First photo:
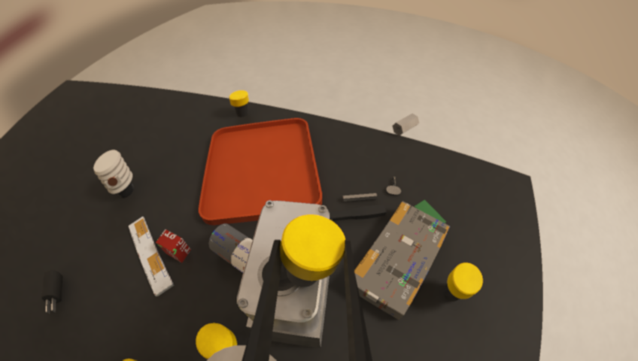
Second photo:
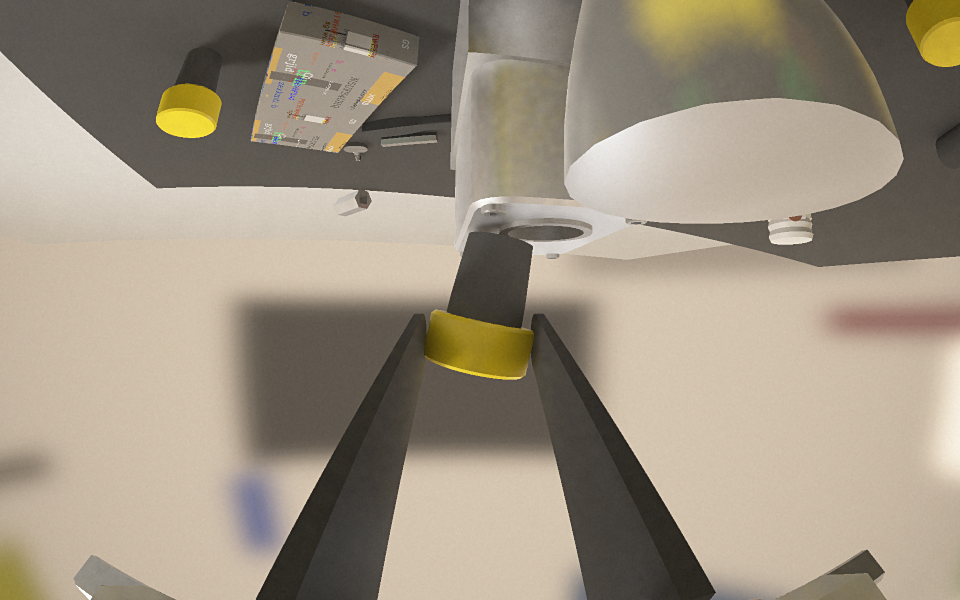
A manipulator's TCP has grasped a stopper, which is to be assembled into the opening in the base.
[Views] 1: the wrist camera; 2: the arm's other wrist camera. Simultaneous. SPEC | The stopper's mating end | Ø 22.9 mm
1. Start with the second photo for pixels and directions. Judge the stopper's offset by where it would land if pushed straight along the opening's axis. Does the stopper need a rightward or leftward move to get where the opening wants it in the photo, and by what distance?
Rightward, 13.9 mm
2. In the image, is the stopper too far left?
Yes
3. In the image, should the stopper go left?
No
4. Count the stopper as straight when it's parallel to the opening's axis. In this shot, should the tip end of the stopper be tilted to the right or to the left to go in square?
It should be tilted to the left.
